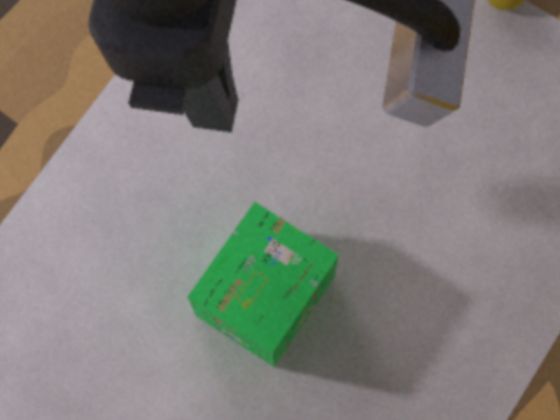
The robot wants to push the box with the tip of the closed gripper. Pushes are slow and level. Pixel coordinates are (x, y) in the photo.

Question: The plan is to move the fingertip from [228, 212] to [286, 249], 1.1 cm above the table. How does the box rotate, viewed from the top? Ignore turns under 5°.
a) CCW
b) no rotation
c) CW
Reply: c
